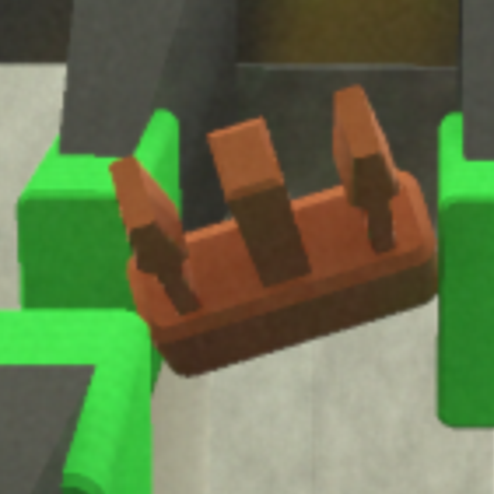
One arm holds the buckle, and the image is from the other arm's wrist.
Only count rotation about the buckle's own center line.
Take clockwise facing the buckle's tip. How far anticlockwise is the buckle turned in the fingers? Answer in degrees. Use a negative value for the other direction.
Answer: 18
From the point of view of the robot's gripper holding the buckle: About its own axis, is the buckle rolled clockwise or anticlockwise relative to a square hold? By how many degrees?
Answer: clockwise, 18°
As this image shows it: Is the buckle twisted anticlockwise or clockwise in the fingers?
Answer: anticlockwise
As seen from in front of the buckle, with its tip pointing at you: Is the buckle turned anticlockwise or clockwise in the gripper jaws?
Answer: anticlockwise
